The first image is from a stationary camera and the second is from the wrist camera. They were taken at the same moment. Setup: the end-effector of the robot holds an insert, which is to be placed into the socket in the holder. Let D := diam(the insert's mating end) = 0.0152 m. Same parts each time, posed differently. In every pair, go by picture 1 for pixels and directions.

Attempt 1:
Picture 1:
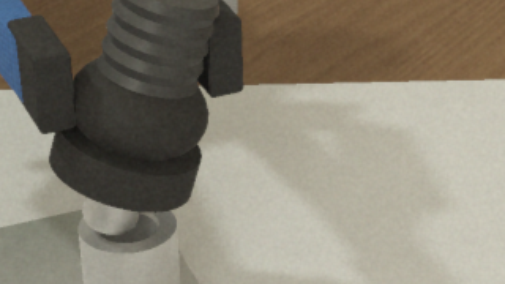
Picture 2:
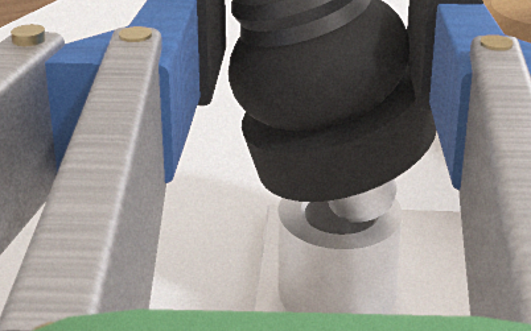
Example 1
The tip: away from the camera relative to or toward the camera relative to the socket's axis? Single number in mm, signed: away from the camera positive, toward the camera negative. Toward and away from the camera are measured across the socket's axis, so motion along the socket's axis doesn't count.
-1.2

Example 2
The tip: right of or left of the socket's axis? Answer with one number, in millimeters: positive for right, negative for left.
-5.3

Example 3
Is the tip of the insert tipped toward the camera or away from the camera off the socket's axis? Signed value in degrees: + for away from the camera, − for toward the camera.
-4

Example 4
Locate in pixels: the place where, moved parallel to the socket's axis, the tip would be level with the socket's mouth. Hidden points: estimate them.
[108, 229]

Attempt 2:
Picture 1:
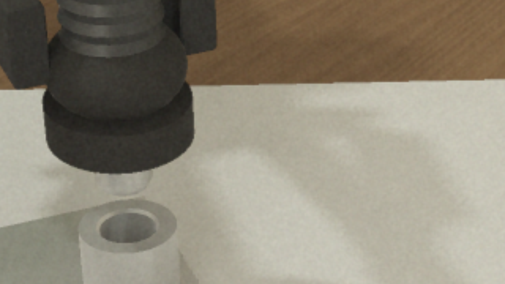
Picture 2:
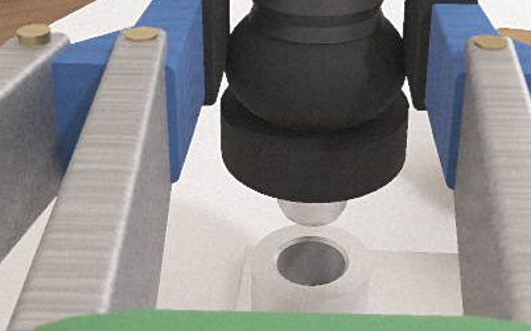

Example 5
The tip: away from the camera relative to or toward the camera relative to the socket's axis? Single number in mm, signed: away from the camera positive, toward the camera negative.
0.0

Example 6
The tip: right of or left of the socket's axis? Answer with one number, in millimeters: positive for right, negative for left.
0.0

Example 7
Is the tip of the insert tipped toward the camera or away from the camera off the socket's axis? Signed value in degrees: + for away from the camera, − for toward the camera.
0

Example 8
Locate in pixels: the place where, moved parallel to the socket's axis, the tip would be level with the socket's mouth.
[127, 225]

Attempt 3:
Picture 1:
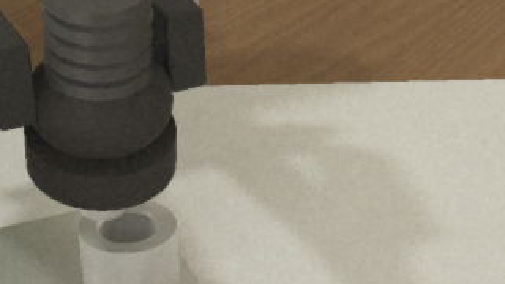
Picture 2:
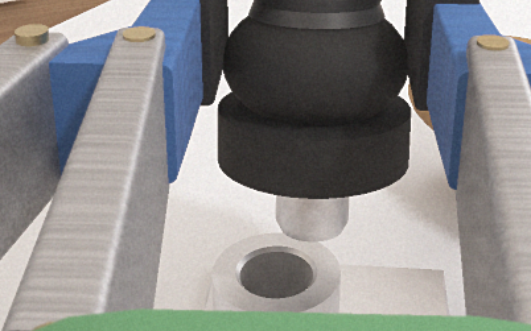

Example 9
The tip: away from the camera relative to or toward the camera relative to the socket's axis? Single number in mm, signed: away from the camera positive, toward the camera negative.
-3.9

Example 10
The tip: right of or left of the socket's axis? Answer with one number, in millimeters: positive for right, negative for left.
-6.2

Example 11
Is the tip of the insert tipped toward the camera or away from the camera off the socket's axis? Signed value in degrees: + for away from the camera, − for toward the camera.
+8

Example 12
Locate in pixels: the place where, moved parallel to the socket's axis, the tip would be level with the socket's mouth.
[105, 235]
